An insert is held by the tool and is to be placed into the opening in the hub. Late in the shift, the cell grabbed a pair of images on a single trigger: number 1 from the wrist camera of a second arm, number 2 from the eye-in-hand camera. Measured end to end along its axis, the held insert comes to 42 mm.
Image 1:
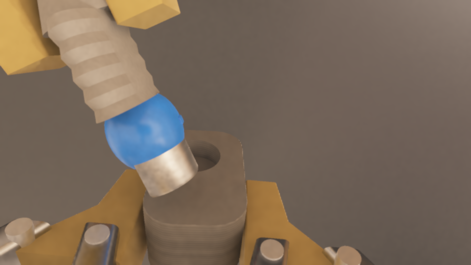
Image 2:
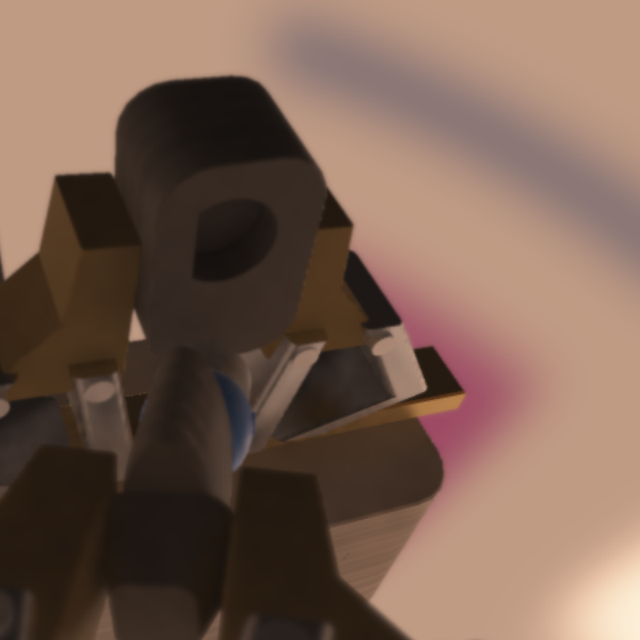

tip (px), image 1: [171, 181]
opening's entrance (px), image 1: [194, 154]
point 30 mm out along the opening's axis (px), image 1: [195, 42]
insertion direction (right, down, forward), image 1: [-0.08, 0.84, 0.54]
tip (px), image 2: [207, 376]
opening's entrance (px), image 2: [227, 242]
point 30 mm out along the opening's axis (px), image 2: [322, 425]
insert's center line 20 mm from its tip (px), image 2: [187, 468]
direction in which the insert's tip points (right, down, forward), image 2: [0.05, -0.51, 0.86]
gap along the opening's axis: 7 mm
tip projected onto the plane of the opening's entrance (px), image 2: [191, 341]
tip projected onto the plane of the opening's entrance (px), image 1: [172, 205]
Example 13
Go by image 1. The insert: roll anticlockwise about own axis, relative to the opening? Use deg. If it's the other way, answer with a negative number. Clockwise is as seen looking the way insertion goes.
+6
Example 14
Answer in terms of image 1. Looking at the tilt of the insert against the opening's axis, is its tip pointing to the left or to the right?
right
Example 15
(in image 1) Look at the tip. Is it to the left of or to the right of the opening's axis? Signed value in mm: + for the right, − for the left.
-5
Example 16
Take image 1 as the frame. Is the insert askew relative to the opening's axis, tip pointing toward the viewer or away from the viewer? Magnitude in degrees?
22° toward
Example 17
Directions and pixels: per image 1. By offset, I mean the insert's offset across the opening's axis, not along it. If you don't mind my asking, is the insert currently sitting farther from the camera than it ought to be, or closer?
closer
